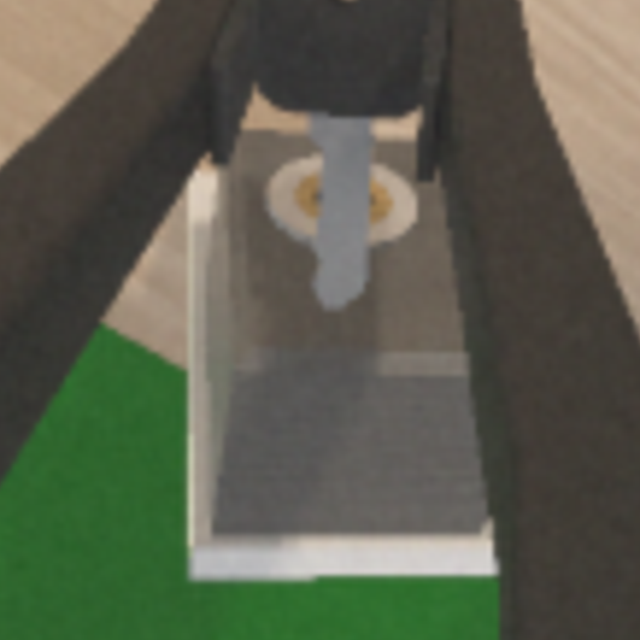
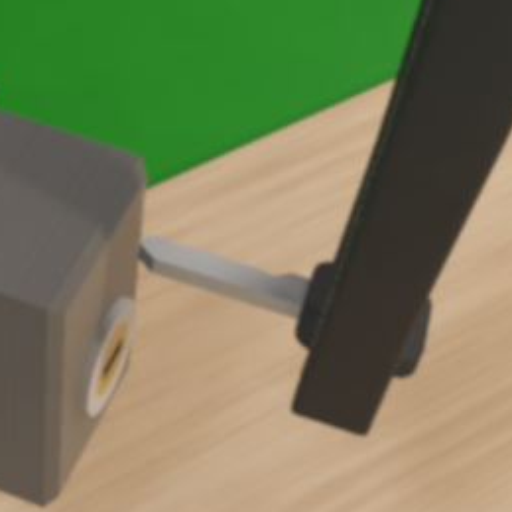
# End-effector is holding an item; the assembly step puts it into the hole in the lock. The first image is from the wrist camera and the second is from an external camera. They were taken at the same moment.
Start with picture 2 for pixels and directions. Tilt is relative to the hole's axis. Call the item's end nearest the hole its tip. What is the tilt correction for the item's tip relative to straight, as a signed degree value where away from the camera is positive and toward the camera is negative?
+7°

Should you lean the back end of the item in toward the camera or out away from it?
toward

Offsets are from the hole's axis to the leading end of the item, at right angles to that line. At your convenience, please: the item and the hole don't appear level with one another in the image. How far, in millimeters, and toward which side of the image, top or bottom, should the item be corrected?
Toward the bottom, 19 mm

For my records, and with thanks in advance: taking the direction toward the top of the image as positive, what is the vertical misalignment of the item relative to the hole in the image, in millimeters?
+19 mm

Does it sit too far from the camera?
No.

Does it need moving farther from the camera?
Yes.

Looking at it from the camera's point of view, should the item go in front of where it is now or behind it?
behind
